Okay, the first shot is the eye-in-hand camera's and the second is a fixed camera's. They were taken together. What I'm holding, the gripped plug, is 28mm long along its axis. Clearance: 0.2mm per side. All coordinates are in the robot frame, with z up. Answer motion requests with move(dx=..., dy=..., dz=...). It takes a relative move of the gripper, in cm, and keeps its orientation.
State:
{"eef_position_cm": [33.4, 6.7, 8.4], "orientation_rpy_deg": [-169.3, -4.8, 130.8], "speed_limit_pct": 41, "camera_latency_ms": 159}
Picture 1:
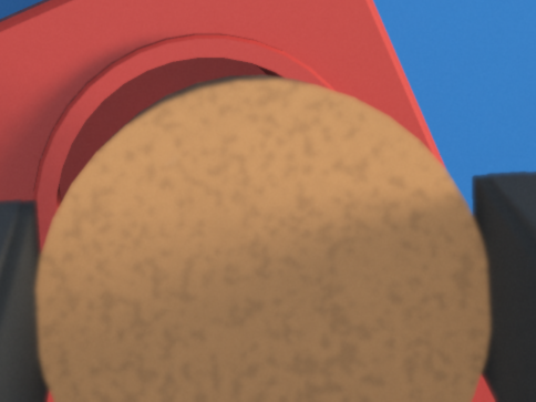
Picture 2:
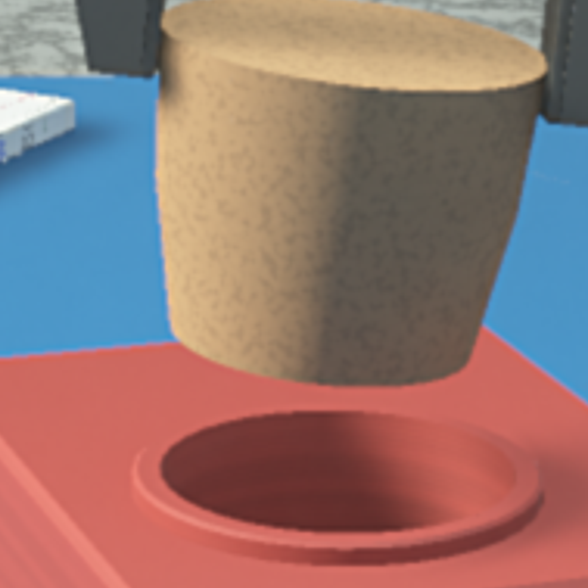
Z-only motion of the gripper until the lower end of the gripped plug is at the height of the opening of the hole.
move(dx=0.0, dy=0.0, dz=-1.3)
